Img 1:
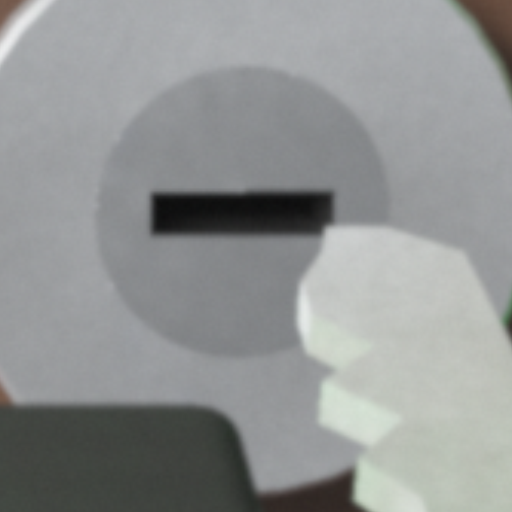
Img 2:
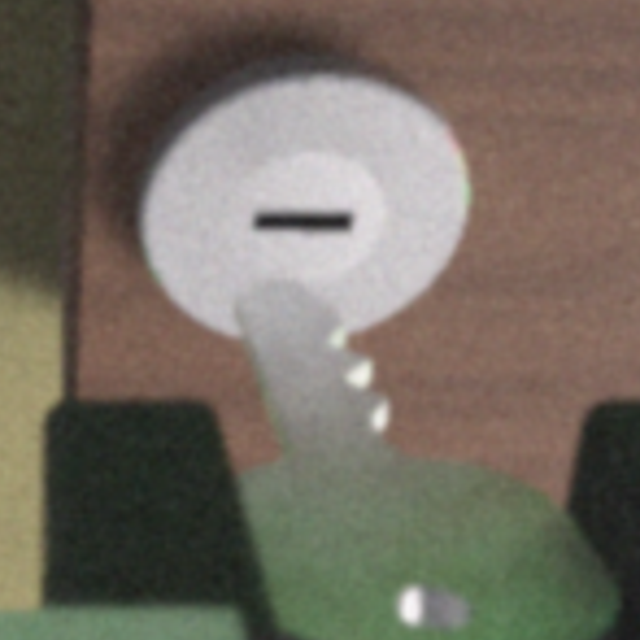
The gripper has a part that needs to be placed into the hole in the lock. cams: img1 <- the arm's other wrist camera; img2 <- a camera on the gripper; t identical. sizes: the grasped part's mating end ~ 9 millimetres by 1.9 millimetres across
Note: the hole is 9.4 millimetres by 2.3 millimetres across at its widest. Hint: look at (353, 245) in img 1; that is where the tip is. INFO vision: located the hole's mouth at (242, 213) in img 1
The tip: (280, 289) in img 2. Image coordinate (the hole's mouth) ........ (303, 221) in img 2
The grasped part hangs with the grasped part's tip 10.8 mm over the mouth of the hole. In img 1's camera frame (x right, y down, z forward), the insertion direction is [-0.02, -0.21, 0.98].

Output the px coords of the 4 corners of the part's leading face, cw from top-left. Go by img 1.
(326, 226), (383, 226), (380, 264), (322, 264)

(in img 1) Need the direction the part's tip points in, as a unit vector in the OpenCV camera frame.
[0.00, -0.45, 0.89]

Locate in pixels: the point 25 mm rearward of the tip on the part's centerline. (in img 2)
(338, 419)

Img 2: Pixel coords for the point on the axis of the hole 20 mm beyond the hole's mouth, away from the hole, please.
(334, 357)

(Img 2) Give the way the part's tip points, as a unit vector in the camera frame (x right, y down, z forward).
[0.00, -0.45, 0.89]

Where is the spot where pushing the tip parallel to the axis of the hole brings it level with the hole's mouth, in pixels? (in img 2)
(266, 220)

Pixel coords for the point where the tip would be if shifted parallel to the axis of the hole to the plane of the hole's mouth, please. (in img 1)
(309, 215)

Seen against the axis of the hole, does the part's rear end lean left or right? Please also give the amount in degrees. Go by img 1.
1 degree left

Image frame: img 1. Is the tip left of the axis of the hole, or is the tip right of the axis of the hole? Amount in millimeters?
3.4 mm right

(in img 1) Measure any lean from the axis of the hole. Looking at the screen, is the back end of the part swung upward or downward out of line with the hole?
downward

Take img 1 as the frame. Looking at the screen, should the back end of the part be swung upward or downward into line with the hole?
upward

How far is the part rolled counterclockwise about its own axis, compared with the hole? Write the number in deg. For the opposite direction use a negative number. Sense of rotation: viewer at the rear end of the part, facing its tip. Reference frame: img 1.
0
